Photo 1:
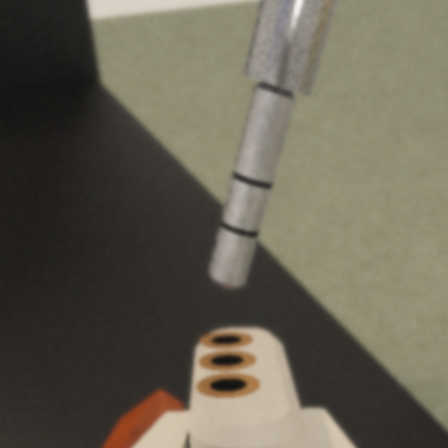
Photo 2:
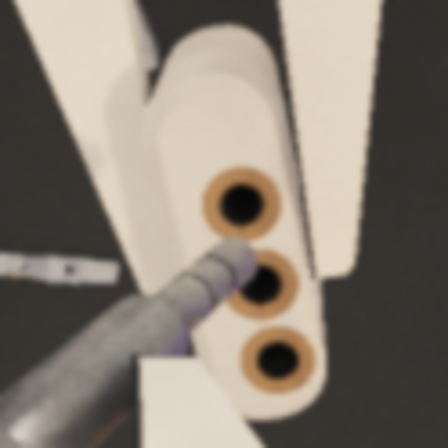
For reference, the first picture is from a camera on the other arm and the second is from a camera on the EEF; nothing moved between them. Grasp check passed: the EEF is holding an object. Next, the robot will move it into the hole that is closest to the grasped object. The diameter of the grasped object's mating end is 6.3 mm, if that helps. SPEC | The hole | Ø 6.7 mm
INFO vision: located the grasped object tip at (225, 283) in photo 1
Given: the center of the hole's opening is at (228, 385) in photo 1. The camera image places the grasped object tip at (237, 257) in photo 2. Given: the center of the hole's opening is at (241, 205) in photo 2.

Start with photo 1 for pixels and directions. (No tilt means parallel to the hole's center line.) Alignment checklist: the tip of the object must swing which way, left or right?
right

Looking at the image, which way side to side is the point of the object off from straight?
Left

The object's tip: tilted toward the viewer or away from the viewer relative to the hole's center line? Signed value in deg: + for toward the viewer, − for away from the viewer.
-5

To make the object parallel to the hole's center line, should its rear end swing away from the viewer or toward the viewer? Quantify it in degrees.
5 degrees away
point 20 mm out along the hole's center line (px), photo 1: (222, 272)
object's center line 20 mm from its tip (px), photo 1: (257, 158)
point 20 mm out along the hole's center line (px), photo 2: (237, 250)
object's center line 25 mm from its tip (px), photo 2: (163, 321)
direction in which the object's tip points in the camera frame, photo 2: [0.44, -0.39, 0.81]
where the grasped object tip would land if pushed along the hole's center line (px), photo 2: (241, 216)
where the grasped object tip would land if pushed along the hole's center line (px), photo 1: (230, 381)
